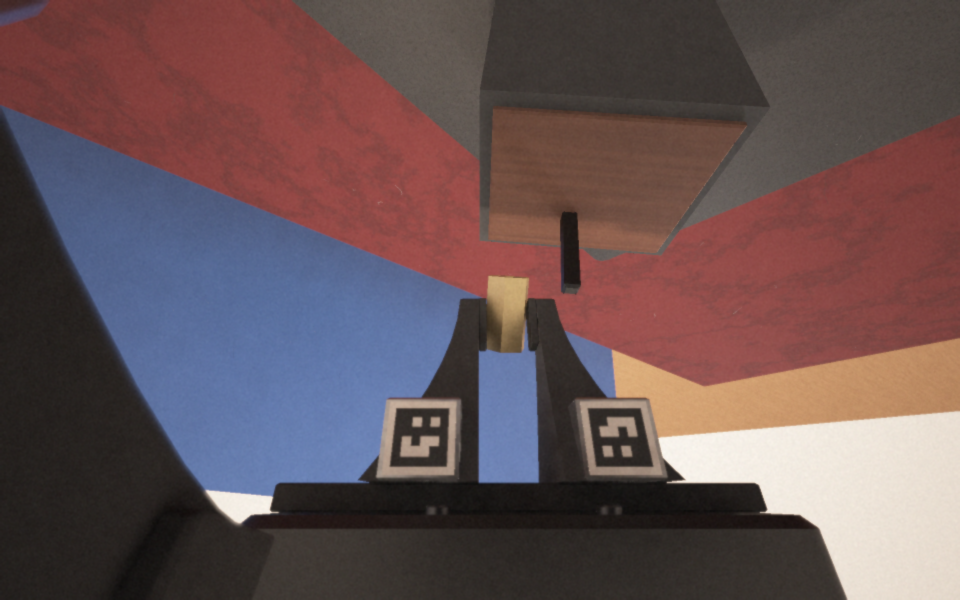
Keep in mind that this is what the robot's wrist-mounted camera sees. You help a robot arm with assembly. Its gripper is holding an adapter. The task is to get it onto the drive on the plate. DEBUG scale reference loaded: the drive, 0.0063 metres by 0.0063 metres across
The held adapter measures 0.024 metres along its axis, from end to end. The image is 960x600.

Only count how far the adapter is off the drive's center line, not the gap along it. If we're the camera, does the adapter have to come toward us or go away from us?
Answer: away from us

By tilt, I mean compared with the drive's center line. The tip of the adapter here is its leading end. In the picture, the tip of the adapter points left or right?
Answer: right

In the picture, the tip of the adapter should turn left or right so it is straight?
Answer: left

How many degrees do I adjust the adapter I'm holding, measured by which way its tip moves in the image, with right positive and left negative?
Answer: -4°

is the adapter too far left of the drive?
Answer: yes

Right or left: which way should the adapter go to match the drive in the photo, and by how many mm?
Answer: Right, 21.5 mm

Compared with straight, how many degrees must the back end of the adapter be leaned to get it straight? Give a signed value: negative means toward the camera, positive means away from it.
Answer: -35°

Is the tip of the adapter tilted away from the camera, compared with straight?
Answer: No
